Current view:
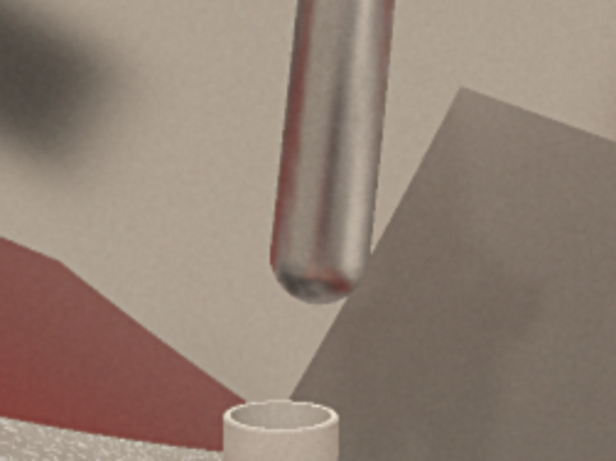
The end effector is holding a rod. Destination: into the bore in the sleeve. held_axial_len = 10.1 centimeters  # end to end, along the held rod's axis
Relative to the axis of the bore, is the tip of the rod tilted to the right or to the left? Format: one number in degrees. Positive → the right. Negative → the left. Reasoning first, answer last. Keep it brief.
Tip at (314, 302)
50 mm back along its center line: (345, 10)
If it were straight, that would be at (315, 10)
The difference has a component of 29.3 px to the right
At about 5.84 px/mm, that's 29.3 / 5.84 = 5.0 mm
Its tail end leans asin(5.0 / 50) = 6° that way, so its tip points to the left
Final answer: -6
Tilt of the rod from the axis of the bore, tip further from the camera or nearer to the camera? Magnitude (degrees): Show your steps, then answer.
If it were straight, the rod would be seen about 81° from end-on
It's seen about 80° from end-on
Its tail end leans 81 - 80 = 1° nearer to the camera, so its tip points further from the camera
Final answer: further, 1°
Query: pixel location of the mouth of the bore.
(280, 415)
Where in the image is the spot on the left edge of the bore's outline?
(230, 414)
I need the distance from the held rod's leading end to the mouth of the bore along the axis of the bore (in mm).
19.6 mm
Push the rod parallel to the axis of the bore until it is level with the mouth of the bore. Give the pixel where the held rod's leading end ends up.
(313, 413)
